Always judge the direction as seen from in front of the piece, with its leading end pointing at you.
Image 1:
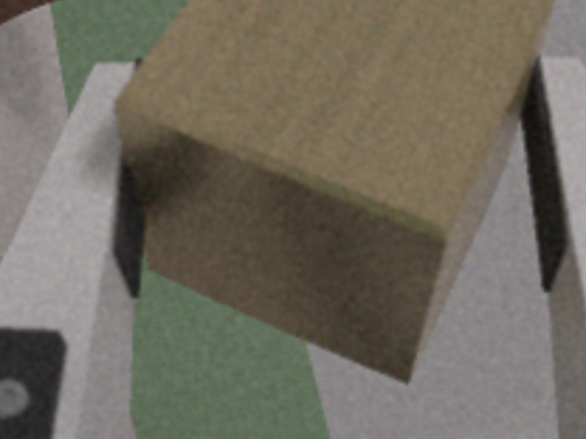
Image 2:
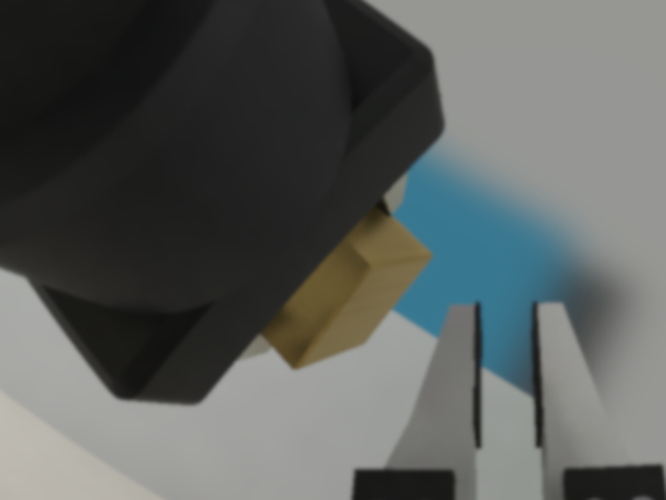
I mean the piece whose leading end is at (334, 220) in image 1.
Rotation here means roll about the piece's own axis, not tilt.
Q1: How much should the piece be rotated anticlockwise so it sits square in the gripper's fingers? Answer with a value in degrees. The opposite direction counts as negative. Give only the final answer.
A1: -25.2
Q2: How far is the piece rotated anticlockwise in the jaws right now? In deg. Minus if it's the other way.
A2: +25.2
